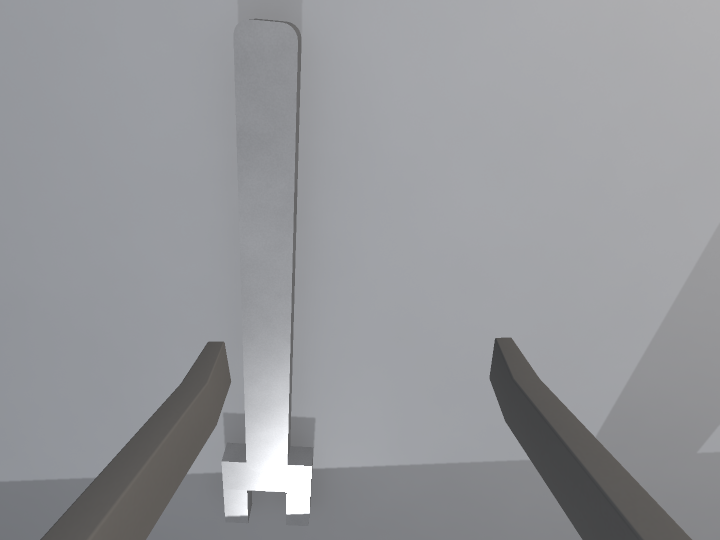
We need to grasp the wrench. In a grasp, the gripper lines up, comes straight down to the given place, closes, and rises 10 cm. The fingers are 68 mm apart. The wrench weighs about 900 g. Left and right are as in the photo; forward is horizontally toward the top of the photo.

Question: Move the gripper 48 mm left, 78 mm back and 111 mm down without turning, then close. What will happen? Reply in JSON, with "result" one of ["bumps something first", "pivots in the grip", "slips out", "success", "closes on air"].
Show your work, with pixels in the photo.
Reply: Open fingertips: (203, 347) and (332, 345)
Their height above the table: 7 mm
Way in: clear.
The fingers overlap it by 7 mm from their tips.
Width at the pads: 25 mm
Once gripped, the pads press on it about 5° from head-on.
Weight: about 900 g
Center of mass: (268, 353), 5 mm horizontally from the middle of where it's gripped
The pads can hold that.
Answer: {"result": "success"}
